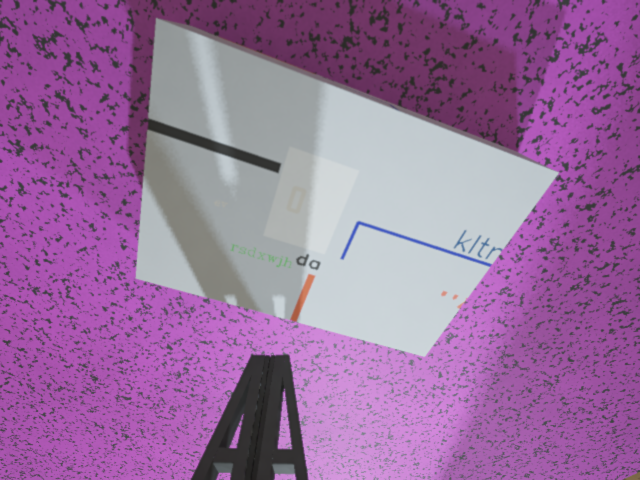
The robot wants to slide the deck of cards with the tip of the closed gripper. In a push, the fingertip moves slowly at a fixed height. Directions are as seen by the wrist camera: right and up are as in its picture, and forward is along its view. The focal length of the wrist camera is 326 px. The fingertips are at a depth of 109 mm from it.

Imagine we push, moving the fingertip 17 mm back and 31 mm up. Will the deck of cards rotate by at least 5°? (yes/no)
yes
